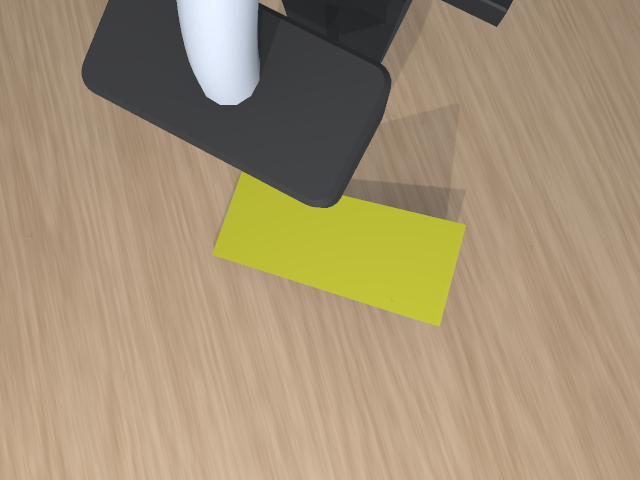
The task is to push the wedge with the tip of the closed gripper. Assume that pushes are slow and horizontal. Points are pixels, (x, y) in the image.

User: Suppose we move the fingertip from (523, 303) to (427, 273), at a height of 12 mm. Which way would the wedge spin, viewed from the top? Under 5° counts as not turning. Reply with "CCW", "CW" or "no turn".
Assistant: no turn
